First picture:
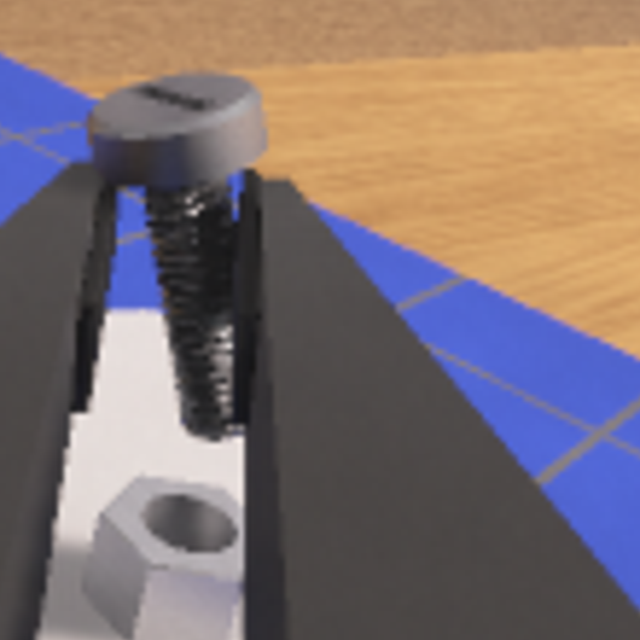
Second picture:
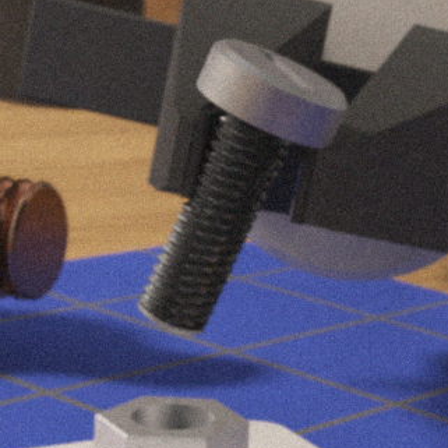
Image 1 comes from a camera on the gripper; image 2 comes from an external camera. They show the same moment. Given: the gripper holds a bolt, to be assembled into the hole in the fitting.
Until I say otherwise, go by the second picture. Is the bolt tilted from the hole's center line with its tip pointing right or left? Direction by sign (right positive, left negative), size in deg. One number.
-21
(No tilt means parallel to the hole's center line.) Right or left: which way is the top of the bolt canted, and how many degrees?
Right, 21 degrees
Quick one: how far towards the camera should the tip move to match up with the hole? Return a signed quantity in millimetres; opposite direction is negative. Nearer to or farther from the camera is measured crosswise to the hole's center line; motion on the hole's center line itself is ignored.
1
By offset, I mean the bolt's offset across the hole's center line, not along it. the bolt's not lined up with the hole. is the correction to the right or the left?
to the right
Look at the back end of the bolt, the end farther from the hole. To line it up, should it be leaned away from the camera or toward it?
Away
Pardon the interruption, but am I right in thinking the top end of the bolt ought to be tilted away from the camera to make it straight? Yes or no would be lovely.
Yes
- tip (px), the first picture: (224, 419)
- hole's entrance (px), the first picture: (189, 523)
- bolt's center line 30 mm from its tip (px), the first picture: (183, 167)
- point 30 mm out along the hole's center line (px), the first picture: (251, 283)
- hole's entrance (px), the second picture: (172, 416)
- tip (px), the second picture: (170, 318)
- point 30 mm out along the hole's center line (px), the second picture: (178, 203)
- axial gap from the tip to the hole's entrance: 14 mm
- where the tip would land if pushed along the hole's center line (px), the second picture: (167, 414)
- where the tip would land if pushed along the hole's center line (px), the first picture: (196, 527)
